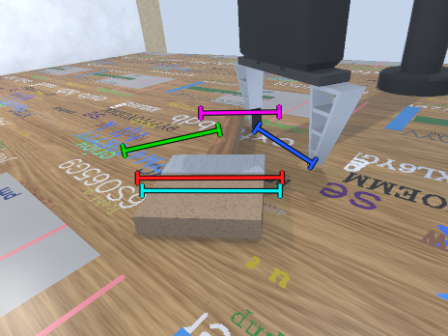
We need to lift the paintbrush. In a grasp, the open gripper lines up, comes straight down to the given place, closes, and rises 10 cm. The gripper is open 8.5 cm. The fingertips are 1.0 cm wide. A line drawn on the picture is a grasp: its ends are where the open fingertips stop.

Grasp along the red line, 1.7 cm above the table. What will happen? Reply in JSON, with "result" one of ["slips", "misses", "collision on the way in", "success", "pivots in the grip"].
{"result": "misses"}
